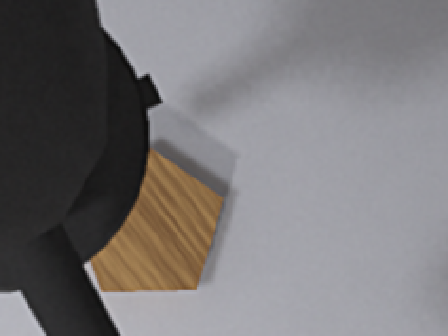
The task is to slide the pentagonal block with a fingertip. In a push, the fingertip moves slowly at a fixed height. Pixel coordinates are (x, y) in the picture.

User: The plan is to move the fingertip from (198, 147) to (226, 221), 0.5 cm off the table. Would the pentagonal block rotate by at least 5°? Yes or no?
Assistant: Yes
